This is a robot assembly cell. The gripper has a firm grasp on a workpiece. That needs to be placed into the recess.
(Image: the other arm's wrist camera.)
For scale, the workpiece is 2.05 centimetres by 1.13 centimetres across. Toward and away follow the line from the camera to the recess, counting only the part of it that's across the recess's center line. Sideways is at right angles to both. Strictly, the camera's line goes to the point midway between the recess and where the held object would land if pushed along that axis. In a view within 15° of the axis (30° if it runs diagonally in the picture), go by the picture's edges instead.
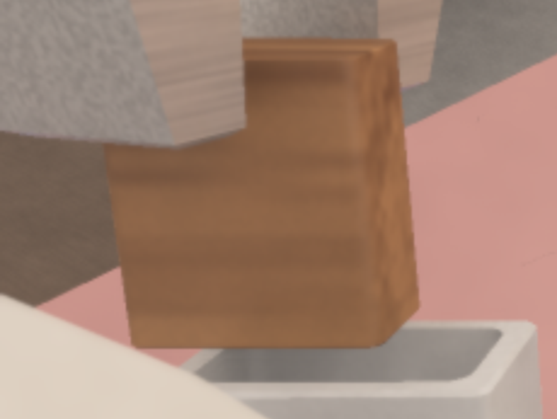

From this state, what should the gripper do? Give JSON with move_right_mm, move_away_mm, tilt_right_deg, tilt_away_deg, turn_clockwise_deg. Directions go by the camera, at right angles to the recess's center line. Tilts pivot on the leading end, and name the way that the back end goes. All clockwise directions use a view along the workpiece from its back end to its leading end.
{"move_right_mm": 5.2, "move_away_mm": -8.5, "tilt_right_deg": 0, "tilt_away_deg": 0, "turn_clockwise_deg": 0}

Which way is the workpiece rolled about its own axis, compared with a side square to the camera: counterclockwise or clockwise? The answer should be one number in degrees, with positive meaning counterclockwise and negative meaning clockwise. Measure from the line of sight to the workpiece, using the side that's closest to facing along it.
-24

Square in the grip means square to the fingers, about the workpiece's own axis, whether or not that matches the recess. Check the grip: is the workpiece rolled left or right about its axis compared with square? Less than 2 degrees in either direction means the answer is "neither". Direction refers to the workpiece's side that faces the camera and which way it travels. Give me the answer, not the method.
Right

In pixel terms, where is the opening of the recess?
x=353, y=353

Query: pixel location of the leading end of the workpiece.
x=281, y=326

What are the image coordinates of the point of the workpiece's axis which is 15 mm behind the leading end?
x=262, y=156

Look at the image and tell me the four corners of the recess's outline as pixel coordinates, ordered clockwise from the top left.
x=180, y=383, x=251, y=328, x=508, y=327, x=466, y=381

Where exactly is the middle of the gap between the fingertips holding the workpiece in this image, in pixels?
x=232, y=112

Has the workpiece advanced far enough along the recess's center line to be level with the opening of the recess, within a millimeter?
Yes

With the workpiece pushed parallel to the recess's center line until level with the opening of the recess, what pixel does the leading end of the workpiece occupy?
x=282, y=330

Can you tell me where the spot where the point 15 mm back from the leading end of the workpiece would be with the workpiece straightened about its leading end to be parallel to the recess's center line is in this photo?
x=262, y=156

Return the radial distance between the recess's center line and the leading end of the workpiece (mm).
10.0
